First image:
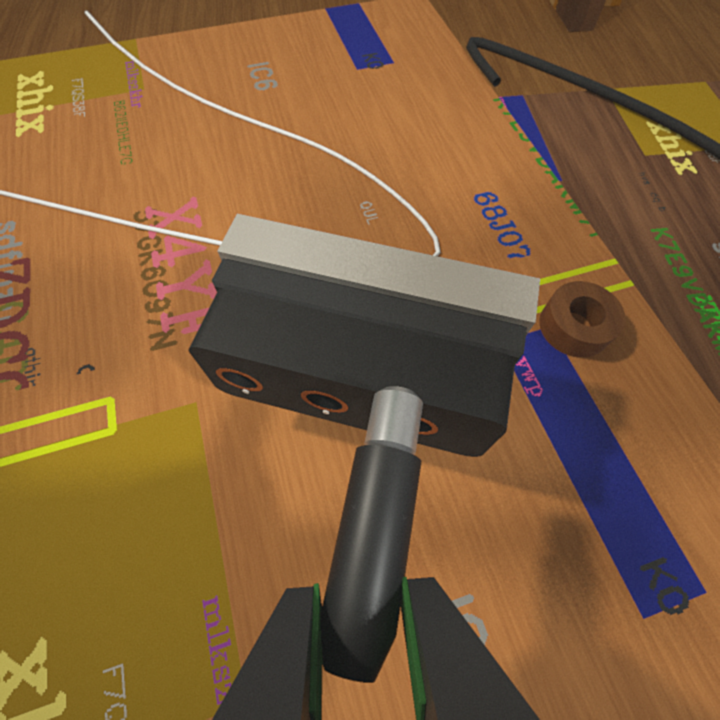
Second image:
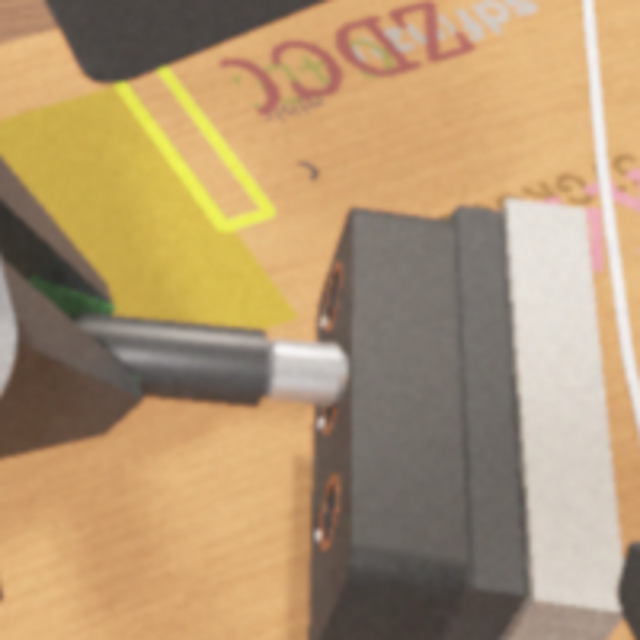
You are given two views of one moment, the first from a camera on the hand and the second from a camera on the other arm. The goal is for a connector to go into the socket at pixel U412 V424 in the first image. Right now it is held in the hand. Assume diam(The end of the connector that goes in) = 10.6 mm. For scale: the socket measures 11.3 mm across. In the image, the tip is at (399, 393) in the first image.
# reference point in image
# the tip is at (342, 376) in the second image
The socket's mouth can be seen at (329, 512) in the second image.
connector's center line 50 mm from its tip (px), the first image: (351, 664)
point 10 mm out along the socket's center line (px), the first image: (405, 457)
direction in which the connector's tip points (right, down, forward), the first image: [0.20, -0.88, 0.44]
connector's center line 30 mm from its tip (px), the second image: (167, 360)
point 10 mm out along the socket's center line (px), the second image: (275, 504)
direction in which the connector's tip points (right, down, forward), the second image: [1.00, 0.09, -0.01]
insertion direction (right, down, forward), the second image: [0.99, 0.14, -0.04]
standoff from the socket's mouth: 5 mm
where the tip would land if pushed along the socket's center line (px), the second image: (373, 380)
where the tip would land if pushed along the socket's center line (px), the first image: (404, 372)

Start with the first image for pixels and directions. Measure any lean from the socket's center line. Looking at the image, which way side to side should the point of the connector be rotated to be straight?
Right

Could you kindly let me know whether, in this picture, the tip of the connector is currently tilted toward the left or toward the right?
The tip is tilted toward the left.

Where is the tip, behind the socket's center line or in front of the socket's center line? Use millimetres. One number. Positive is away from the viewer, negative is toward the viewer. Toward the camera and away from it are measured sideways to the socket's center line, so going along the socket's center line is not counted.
-33

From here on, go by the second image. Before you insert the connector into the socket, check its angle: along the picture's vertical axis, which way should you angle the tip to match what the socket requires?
Down

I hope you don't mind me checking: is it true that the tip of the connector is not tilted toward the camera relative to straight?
Yes
